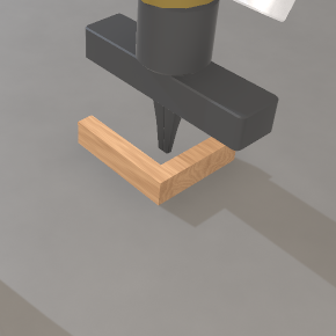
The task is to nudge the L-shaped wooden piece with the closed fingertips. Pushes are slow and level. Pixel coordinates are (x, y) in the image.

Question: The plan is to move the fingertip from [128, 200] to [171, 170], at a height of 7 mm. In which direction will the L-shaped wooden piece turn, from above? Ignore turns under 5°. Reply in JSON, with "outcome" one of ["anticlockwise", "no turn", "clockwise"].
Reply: {"outcome": "anticlockwise"}
